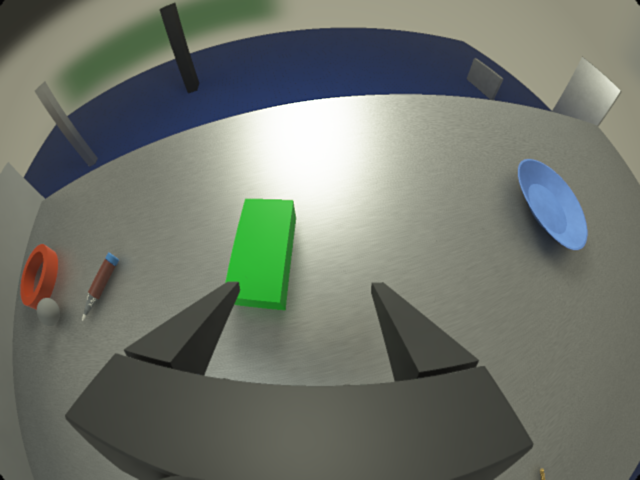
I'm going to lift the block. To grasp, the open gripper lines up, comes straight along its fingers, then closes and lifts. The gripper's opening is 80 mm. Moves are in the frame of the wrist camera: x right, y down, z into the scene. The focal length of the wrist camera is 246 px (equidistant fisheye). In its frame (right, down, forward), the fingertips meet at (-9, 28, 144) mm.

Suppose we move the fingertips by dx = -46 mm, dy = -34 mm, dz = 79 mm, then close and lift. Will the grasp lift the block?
Yes

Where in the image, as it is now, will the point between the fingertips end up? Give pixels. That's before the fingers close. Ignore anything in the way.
(260, 234)

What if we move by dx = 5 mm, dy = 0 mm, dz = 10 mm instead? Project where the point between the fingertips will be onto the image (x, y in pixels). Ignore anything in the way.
(313, 284)

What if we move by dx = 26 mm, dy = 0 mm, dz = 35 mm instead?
(342, 278)

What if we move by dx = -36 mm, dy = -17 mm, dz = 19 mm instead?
(253, 255)

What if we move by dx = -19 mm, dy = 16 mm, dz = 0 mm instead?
(274, 312)
